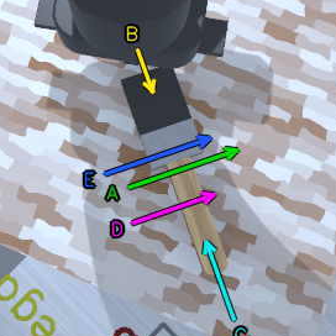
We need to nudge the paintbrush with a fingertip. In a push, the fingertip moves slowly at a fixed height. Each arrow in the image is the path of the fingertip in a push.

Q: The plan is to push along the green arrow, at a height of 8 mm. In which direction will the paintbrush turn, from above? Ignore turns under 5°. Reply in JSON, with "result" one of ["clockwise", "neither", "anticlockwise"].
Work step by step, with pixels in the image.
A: The push goes from (129, 187) to (236, 150).
In the image, it goes mostly right.
The center of mass is at (175, 154).
The push's line passes below the center of mass.
Pushing right, below the center of mass, turns it counterclockwise.
Answer: {"result": "anticlockwise"}
